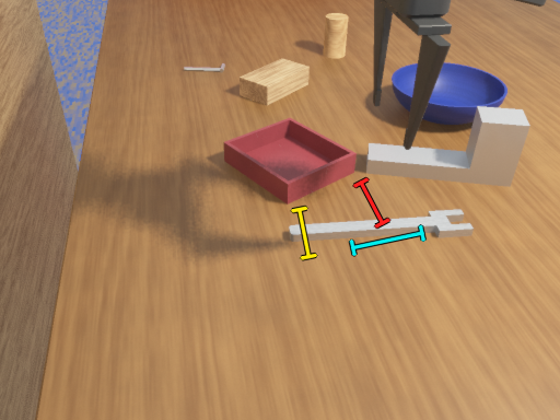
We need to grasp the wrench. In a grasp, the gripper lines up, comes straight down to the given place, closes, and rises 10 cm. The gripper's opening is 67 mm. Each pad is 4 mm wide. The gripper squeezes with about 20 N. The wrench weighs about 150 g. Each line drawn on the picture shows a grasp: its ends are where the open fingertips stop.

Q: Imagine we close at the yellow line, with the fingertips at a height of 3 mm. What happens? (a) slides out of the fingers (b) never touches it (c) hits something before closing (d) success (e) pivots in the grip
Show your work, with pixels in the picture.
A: Open fingertips: (299, 209) and (308, 256)
Way in: clear.
The fingers overlap it by 5 mm from their tips.
Width at the pads: 13 mm
Once gripped, the pads press on it head-on.
Weight: about 150 g
Center of mass: (387, 227), 75 mm horizontally from the middle of where it's gripped
The pads can hold that.
Answer: d
